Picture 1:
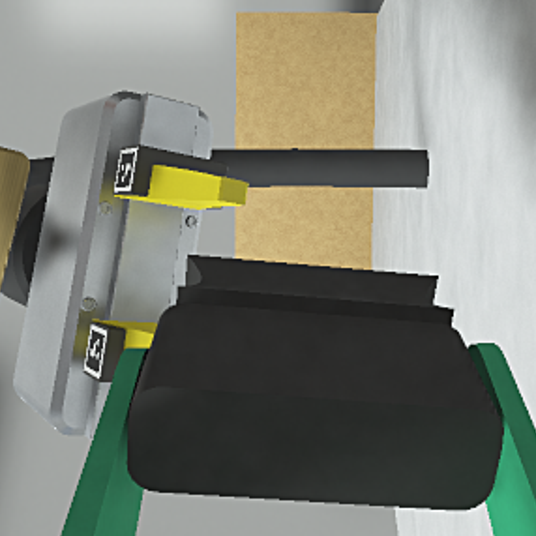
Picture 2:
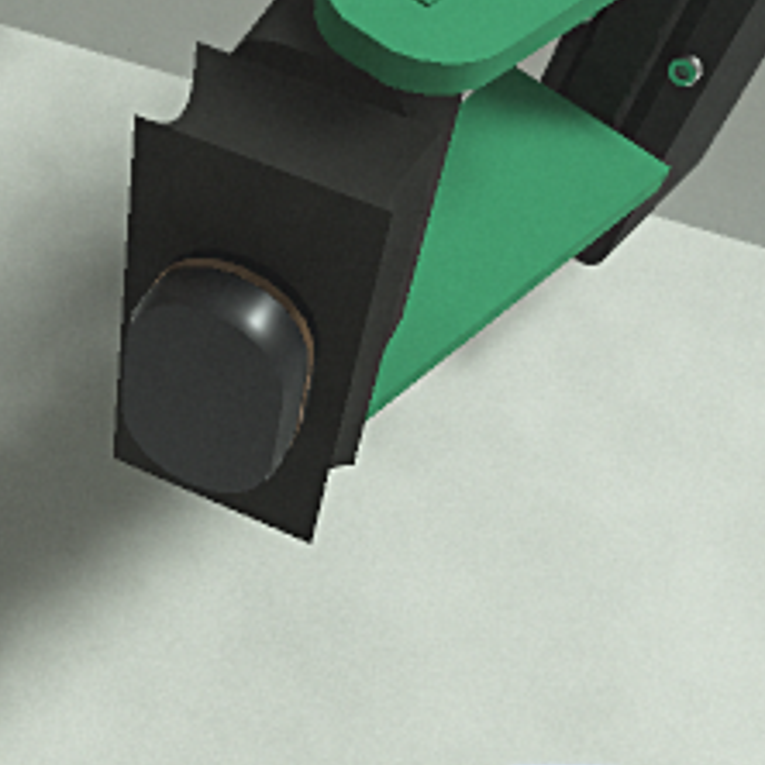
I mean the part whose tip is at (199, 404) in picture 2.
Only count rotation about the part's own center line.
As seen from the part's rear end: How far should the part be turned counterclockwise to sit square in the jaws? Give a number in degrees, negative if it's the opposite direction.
6
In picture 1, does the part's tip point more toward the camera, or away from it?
Away
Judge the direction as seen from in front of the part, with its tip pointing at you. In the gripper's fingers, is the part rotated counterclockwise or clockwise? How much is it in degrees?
Counterclockwise, 6°
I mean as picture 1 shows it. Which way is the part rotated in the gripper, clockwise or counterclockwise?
Clockwise
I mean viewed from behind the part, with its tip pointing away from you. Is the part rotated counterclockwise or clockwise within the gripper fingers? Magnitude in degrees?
Clockwise, 6°
